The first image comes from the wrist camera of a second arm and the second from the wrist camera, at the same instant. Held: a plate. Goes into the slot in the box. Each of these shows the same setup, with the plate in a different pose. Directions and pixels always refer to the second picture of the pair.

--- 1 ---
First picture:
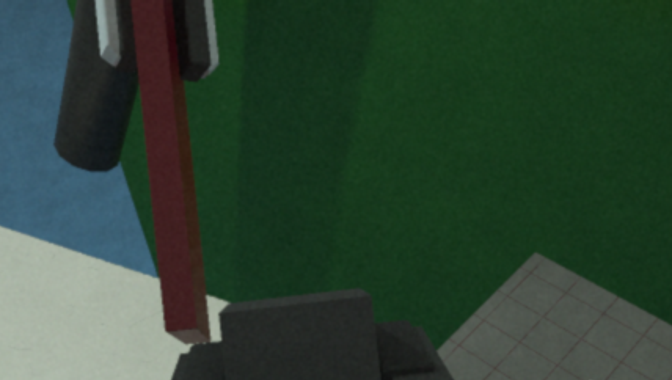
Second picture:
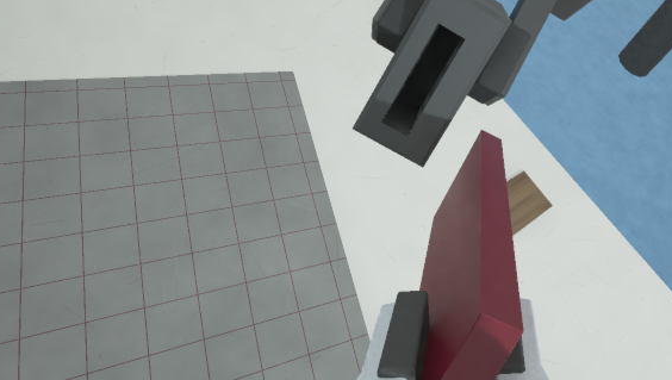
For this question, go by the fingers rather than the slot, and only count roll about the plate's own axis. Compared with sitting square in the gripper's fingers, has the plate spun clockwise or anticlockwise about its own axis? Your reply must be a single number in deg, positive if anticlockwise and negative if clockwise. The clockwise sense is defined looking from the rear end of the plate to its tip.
-29
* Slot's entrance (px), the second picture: (422, 81)

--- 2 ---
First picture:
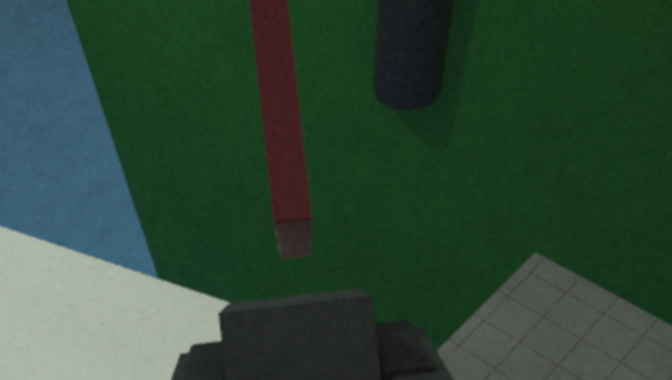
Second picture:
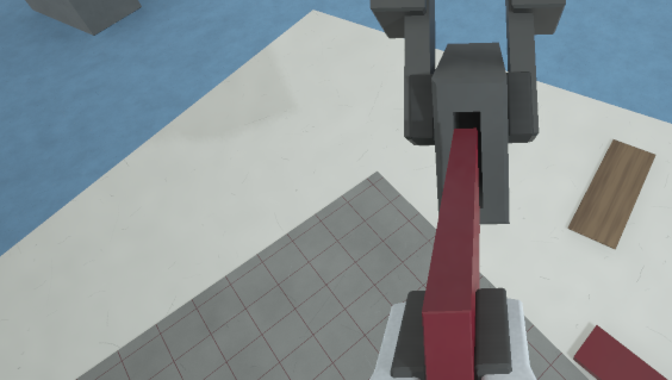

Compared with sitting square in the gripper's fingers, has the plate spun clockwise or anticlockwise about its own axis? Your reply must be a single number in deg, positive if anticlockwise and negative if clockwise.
0
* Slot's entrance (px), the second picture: (468, 161)

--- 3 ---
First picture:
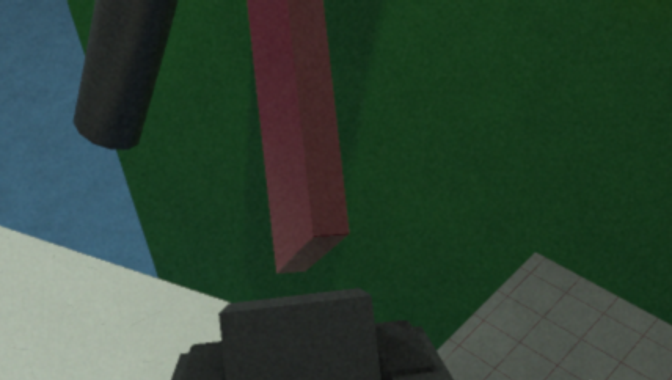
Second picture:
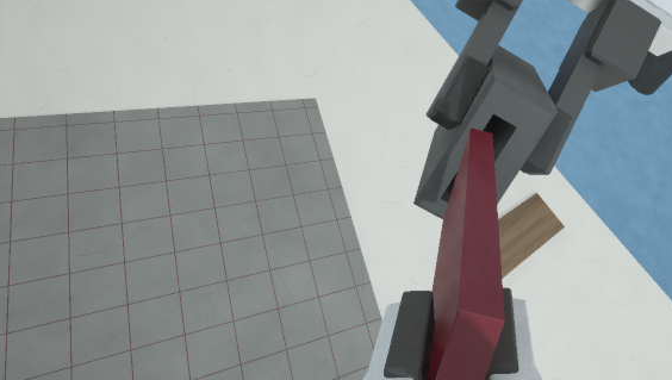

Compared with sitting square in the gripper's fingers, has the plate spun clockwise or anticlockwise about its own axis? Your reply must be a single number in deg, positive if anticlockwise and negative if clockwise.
-18
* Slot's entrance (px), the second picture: (478, 163)
